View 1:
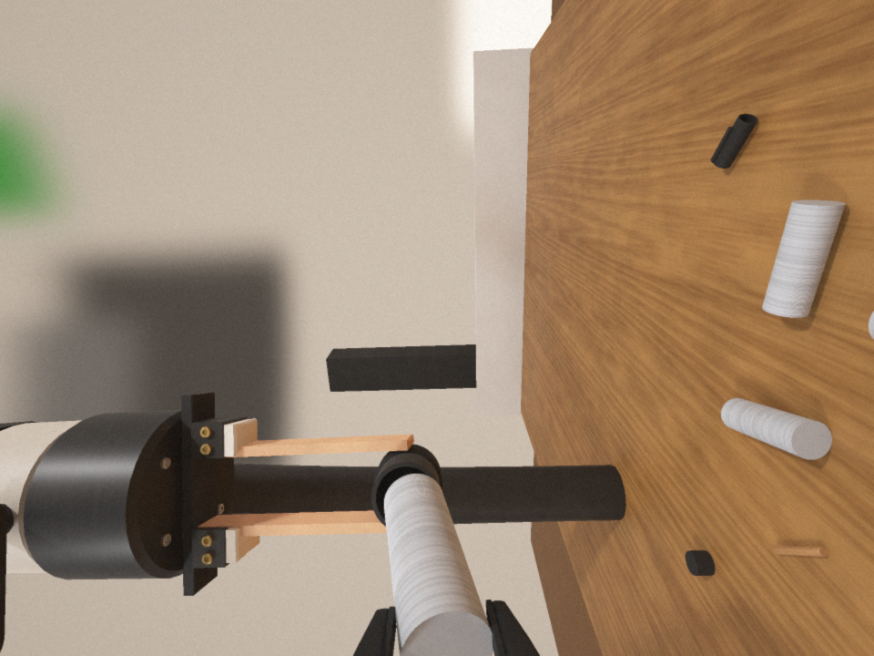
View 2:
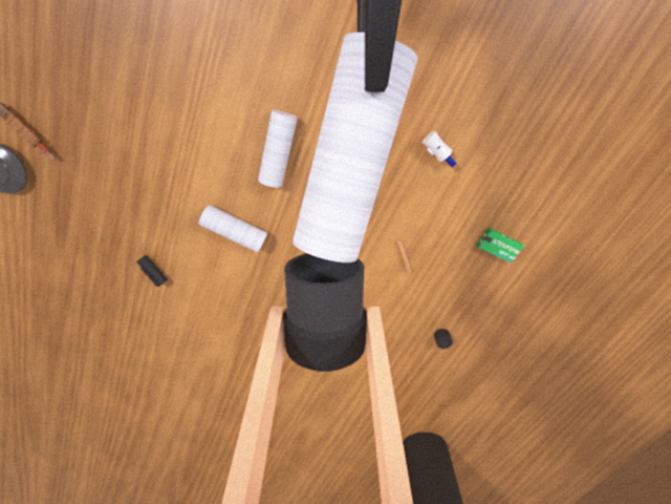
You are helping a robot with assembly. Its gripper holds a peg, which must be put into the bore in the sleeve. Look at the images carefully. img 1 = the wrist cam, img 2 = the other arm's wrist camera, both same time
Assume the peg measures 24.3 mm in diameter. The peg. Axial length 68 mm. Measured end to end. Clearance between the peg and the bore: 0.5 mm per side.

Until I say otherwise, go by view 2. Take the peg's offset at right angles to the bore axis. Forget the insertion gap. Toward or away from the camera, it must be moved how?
Toward the camera
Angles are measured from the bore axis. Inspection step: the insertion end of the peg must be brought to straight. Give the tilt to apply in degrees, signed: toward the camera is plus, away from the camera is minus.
-8°
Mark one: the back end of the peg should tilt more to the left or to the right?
left
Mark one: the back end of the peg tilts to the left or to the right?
right
